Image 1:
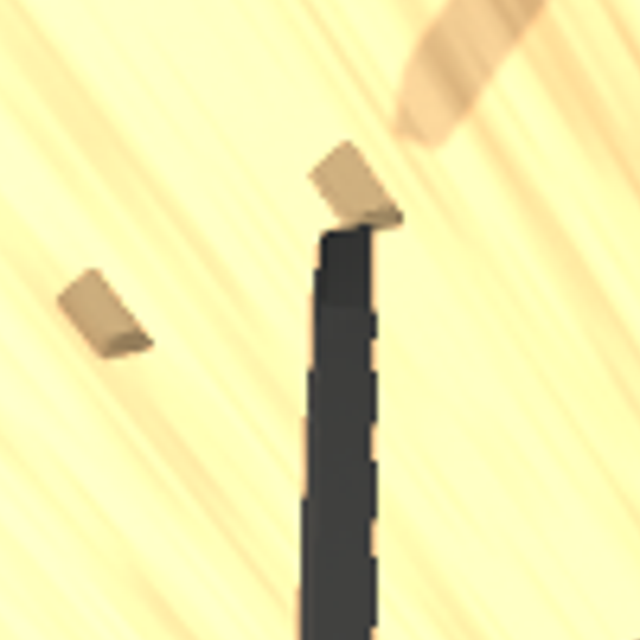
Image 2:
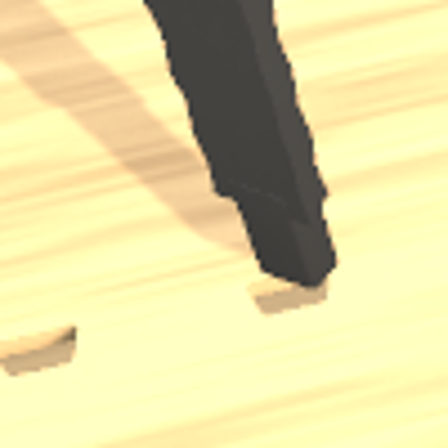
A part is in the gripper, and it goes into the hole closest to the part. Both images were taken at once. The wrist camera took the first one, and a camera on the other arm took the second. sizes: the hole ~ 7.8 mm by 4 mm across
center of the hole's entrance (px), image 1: [354, 193]
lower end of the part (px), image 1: [342, 266]
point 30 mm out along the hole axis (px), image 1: [355, 459]
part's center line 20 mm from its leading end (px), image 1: [339, 440]
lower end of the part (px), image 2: [295, 266]
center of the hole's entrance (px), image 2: [290, 290]
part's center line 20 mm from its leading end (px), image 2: [255, 145]
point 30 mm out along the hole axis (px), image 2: [238, 108]
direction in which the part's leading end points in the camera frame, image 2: [0.03, 0.45, 0.89]
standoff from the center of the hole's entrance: 6 mm
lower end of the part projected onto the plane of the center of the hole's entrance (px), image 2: [305, 301]
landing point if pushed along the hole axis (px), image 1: [342, 215]
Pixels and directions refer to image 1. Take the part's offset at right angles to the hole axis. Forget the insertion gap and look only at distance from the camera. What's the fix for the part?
Move it toward the camera.
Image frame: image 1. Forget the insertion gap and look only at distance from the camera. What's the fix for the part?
Move it toward the camera.
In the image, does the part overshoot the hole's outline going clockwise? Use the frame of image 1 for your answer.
Yes.
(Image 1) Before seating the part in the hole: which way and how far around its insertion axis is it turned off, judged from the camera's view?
clockwise 37°
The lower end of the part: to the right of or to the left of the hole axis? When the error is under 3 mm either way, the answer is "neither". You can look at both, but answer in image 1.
neither
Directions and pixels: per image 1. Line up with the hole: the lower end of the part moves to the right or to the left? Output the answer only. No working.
right
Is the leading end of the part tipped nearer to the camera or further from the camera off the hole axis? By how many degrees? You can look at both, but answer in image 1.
1 degree further
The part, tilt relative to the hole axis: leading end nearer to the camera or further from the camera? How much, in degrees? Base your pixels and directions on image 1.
1 degree further
